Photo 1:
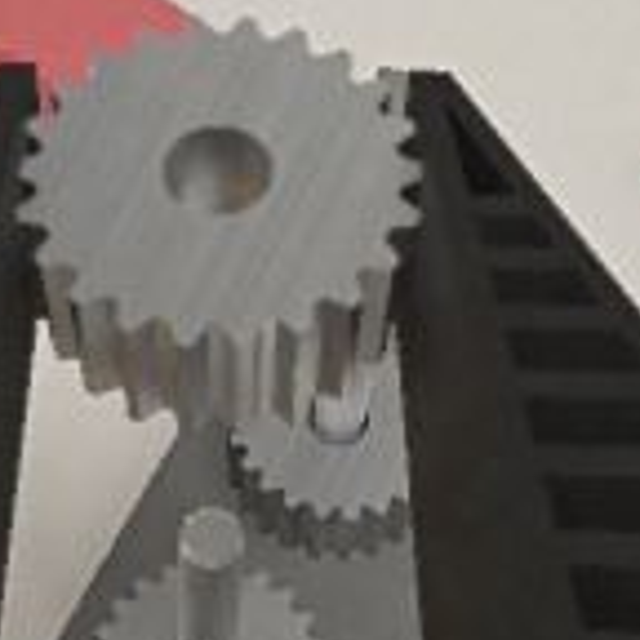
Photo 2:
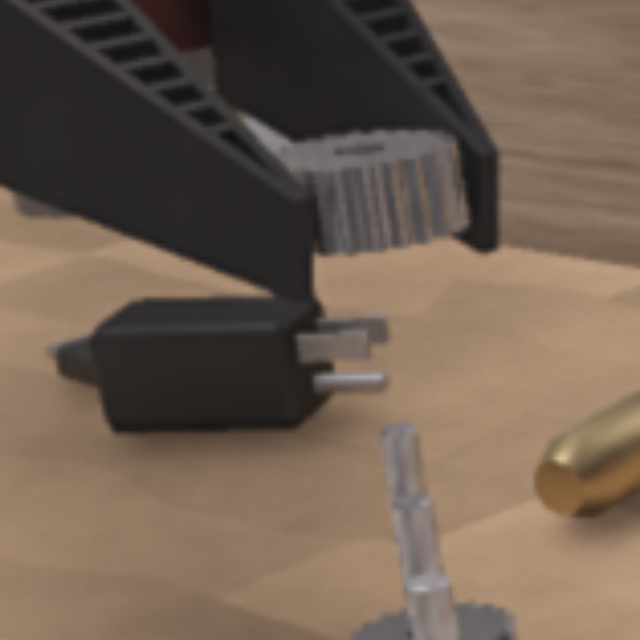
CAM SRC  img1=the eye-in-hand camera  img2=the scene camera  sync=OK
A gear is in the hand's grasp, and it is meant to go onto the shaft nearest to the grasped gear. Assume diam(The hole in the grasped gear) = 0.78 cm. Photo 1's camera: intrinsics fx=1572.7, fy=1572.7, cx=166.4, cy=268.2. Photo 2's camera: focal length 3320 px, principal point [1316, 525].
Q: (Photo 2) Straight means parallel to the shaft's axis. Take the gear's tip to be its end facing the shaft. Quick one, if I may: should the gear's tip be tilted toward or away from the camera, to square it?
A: Away

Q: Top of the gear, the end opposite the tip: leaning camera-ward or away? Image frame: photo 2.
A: Away

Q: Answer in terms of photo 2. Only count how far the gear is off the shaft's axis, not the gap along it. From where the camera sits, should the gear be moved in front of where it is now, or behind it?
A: behind

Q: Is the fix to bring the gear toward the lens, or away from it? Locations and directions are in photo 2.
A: Away from the lens, 2 mm.

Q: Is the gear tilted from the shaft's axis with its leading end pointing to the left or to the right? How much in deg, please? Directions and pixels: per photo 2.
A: 0°

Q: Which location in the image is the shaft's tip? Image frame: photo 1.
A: [211, 536]

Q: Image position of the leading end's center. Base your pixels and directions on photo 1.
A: [219, 270]

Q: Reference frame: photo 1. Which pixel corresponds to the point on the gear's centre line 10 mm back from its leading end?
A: [218, 194]

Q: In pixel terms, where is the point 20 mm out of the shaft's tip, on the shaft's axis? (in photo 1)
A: [213, 439]

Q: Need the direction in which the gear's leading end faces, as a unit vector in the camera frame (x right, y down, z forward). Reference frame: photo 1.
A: [0.04, 0.54, 0.84]

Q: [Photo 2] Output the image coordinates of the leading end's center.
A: [372, 233]

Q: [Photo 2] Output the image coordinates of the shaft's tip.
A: [411, 499]

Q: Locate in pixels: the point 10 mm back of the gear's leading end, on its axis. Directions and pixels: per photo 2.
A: [362, 169]

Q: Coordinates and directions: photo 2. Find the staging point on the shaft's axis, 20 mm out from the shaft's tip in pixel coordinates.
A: [391, 378]

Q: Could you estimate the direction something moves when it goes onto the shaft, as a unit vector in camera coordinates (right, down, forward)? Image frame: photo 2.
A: [0.06, 0.93, 0.35]

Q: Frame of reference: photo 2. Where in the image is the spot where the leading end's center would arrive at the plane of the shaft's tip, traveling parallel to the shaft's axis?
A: [416, 501]

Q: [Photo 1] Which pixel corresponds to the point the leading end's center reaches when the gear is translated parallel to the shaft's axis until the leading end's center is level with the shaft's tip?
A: [213, 519]

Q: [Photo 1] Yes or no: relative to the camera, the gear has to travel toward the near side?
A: Yes
